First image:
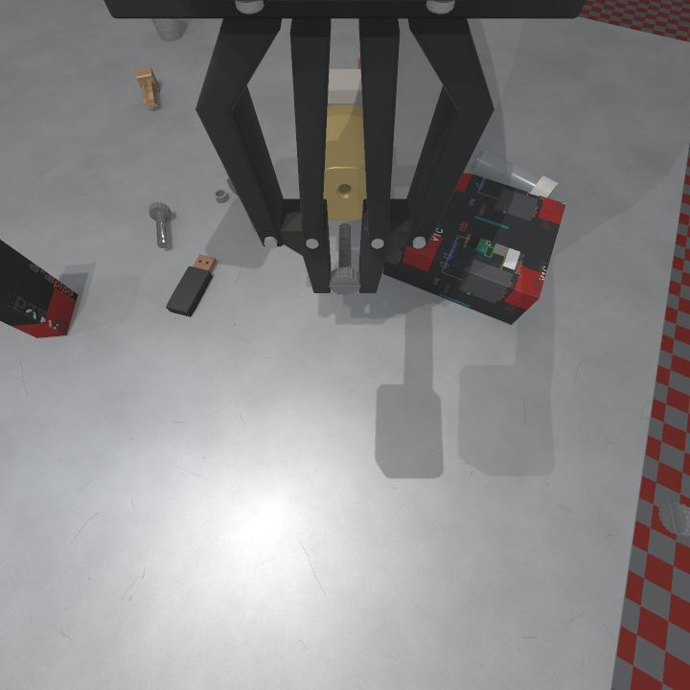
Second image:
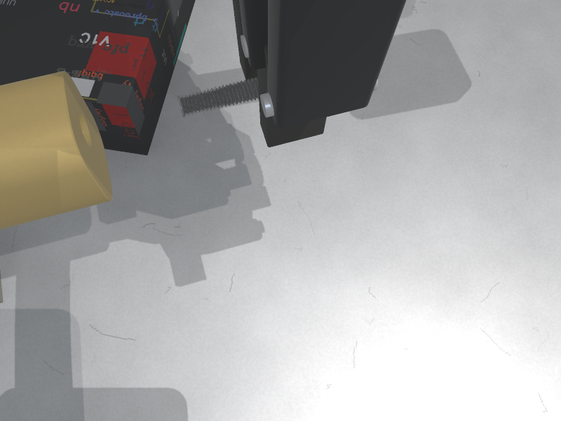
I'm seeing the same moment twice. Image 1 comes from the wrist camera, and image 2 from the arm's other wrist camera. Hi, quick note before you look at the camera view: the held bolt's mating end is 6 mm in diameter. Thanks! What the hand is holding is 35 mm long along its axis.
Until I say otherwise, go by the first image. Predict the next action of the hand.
It's lined up and straight, so slide it straight in.
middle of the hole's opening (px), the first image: [344, 191]
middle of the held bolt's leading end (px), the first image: [344, 227]
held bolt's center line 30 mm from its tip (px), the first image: [344, 276]
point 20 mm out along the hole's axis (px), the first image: [344, 219]
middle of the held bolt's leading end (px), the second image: [180, 106]
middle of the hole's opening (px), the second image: [85, 129]
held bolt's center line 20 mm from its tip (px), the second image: [254, 88]
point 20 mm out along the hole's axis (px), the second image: [162, 110]
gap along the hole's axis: 24.7 mm
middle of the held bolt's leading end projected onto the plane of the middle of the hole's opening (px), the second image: [85, 129]
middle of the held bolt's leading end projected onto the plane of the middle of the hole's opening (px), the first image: [344, 191]
